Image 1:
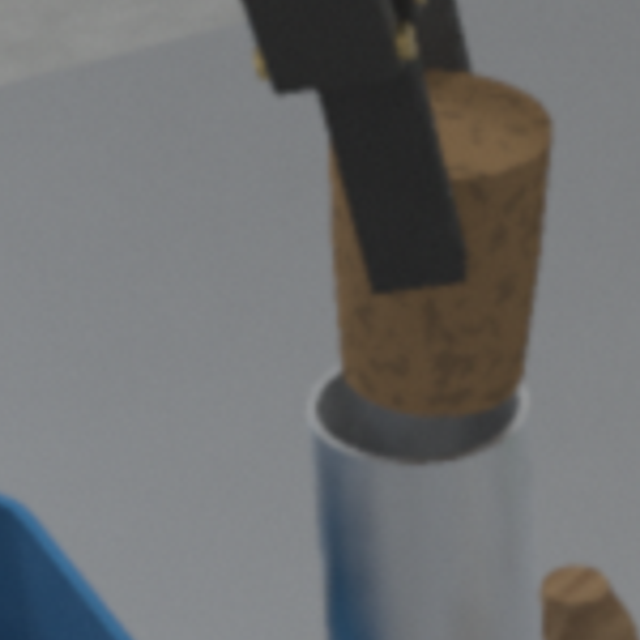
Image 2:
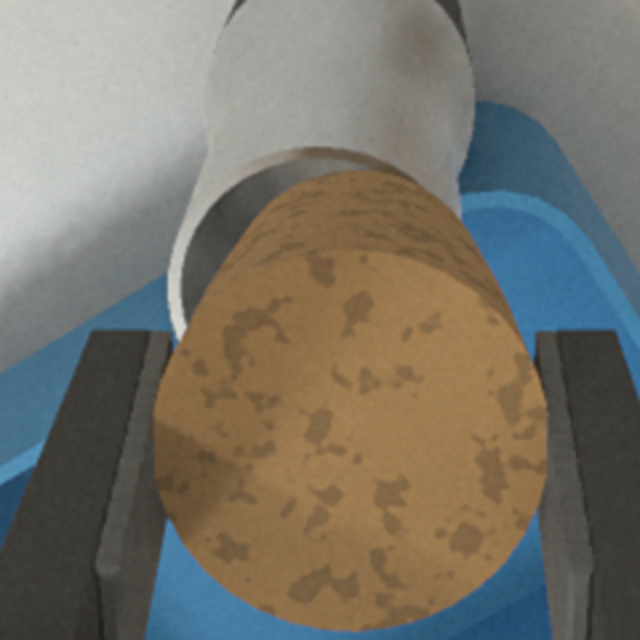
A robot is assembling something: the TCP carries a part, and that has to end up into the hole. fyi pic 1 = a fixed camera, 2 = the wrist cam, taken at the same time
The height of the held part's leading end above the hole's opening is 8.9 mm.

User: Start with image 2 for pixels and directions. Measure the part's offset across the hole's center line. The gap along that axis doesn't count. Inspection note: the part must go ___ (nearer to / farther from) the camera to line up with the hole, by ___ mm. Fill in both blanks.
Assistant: Farther from, 3 mm

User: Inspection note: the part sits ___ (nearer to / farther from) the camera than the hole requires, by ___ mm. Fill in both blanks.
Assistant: Nearer to, 3 mm

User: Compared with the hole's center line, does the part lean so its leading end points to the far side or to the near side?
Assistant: far side

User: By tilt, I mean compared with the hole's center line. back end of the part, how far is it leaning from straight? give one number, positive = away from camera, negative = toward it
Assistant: -5°

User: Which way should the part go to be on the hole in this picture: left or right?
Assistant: left

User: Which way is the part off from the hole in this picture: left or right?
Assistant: right
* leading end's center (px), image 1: (432, 367)
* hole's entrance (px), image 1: (417, 403)
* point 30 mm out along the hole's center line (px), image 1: (404, 223)
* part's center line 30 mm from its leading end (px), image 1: (437, 184)
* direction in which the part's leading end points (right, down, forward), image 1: [0.05, 0.90, 0.44]
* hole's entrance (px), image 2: (319, 291)
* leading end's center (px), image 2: (357, 296)
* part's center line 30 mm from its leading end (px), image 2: (352, 400)
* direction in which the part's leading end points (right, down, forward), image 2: [-0.01, -0.15, 0.99]
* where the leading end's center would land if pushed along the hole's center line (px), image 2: (359, 265)
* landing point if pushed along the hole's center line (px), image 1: (435, 419)
